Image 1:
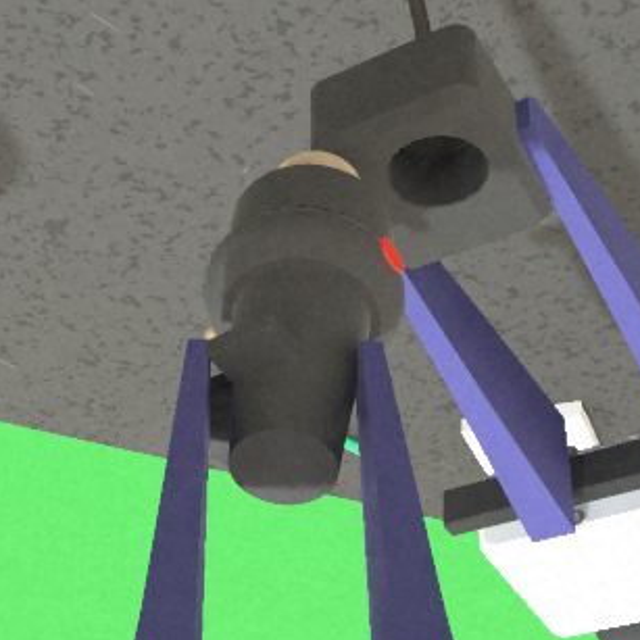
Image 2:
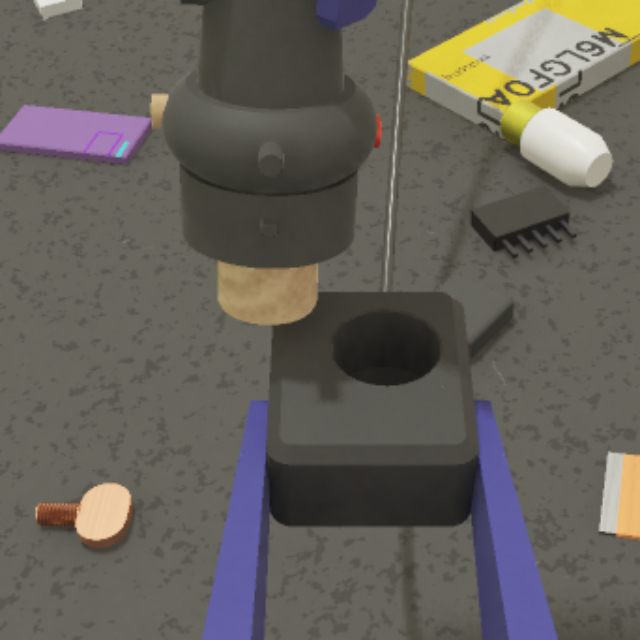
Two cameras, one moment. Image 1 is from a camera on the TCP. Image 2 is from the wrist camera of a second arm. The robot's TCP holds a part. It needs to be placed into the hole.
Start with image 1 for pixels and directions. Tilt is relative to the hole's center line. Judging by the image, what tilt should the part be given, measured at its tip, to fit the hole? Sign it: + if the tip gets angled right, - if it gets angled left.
-3°

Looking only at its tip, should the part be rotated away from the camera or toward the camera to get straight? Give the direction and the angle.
Toward the camera, 12°

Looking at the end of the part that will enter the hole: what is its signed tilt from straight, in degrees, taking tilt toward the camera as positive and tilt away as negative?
-12°

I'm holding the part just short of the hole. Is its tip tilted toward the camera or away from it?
Away from the camera.

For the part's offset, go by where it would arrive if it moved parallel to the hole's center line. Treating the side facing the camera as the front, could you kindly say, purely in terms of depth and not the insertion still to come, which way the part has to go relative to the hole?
Toward the front

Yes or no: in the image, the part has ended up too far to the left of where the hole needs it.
Yes

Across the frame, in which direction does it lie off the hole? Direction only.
left

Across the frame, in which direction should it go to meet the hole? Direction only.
right
